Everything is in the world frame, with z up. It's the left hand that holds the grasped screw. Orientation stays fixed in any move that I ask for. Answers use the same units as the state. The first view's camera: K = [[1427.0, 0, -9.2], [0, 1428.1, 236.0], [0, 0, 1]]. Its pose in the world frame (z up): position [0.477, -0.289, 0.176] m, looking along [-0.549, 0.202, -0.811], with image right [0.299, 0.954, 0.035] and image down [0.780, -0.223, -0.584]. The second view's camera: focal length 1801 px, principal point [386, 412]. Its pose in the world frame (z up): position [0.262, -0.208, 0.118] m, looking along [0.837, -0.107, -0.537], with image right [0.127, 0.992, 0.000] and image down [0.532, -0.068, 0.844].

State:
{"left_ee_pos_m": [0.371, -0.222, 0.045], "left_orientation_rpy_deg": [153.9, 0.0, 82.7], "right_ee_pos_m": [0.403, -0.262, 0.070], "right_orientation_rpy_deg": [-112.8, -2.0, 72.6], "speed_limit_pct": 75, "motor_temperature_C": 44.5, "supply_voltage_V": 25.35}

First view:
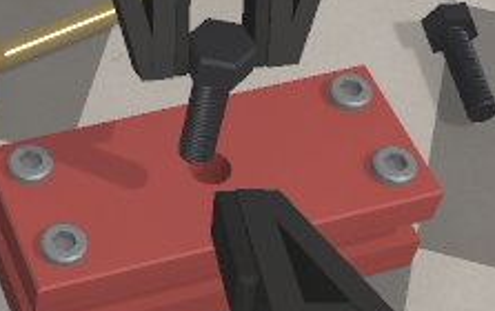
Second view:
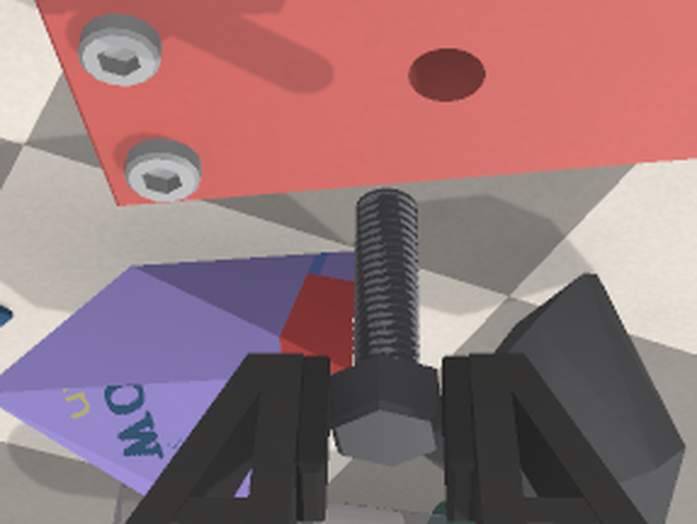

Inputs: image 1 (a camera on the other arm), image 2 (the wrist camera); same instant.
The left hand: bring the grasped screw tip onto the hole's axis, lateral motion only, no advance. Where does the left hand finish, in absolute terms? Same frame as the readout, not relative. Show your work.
Now at [0.371, -0.222, 0.045]
Move by [-0.004, 0.005, 0.000]
x: 0.371 - 0.004 = 0.367
y: -0.222 + 0.005 = -0.217
z: 0.045 + 0.000 = 0.045
So: [0.367, -0.217, 0.045]
